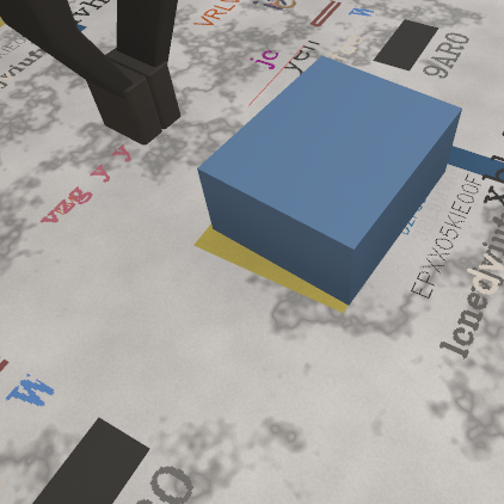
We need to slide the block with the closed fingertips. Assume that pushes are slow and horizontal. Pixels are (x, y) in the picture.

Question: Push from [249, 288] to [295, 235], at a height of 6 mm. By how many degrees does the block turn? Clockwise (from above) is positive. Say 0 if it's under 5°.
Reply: 0
